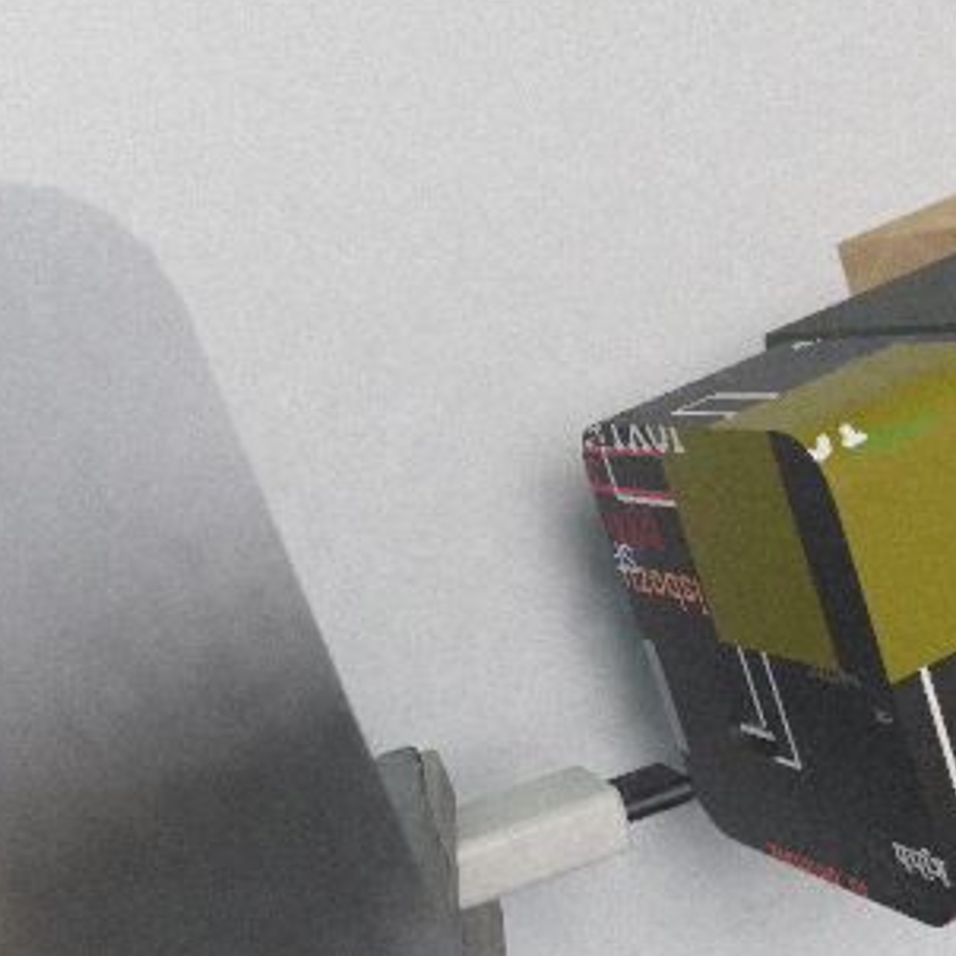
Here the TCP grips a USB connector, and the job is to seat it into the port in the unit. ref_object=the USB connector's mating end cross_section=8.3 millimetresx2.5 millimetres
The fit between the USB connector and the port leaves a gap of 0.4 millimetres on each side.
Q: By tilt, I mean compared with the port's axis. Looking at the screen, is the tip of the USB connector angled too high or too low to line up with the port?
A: Too low

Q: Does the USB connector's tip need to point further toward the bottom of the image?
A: No

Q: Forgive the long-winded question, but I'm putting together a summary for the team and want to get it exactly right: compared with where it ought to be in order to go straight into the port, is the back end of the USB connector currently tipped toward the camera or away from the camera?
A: Away

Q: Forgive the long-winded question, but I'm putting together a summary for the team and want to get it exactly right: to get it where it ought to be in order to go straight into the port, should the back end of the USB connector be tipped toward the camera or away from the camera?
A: Toward
